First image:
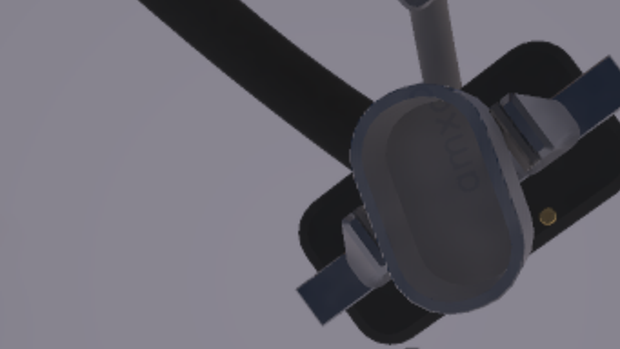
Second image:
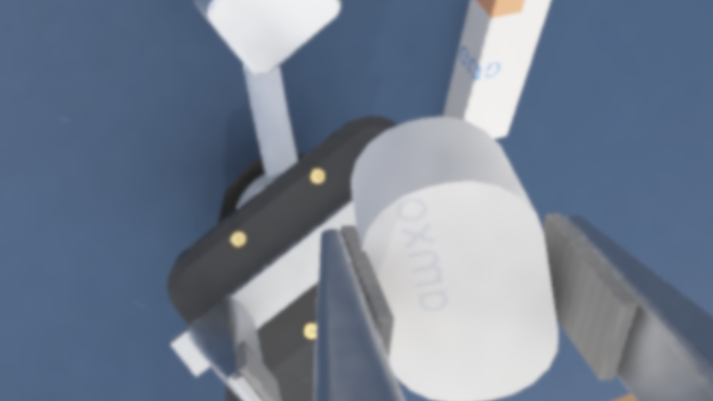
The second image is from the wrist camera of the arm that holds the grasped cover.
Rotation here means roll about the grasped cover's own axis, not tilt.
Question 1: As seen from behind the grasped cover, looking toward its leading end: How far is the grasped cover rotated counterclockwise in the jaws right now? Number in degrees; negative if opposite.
17
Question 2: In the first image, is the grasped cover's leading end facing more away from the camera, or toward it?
toward
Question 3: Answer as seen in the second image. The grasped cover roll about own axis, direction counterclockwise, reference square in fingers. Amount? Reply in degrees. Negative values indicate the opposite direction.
17
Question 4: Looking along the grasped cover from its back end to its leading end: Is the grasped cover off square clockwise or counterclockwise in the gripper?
counterclockwise
